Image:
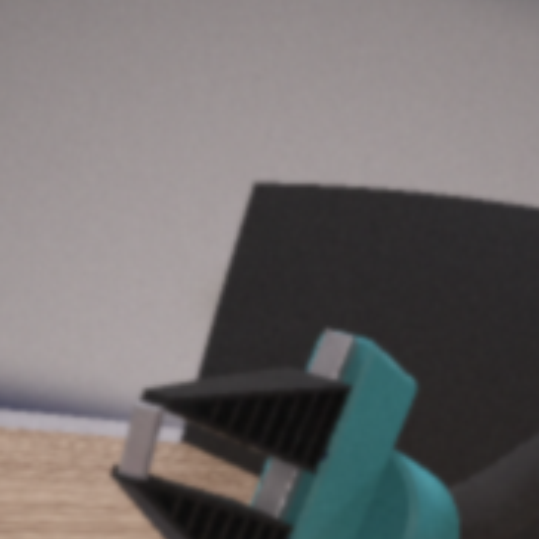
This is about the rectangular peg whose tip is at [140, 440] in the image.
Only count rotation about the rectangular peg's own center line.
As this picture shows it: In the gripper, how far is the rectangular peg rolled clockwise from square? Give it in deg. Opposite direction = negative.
-8

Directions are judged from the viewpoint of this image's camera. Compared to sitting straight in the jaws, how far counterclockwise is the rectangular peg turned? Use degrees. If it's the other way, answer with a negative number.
8

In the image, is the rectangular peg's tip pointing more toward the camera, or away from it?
toward
